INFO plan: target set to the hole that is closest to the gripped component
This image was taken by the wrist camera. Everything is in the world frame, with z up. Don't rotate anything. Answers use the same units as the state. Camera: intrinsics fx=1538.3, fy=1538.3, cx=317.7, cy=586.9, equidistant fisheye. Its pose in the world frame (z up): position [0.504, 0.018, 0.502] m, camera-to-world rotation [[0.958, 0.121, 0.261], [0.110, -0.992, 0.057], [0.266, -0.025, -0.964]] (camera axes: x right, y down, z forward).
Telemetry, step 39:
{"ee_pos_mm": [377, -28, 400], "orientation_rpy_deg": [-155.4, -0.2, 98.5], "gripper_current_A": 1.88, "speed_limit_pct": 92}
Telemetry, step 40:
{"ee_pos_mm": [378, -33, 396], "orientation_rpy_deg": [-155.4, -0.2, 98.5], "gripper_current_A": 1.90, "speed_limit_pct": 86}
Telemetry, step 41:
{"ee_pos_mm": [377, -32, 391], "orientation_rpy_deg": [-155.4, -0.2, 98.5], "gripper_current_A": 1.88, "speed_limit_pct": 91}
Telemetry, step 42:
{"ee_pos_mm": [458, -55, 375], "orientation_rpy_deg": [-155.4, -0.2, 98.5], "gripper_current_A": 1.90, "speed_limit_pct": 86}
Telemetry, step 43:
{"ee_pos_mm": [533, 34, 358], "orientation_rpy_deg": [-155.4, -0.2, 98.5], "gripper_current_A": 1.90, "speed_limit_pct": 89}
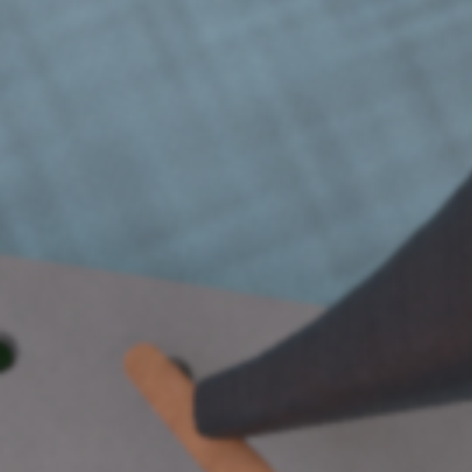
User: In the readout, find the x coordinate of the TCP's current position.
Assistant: 533

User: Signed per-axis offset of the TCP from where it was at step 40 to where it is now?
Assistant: [155, 67, -38]

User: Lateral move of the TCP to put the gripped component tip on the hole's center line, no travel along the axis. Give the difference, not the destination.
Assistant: [4, -1, 0]
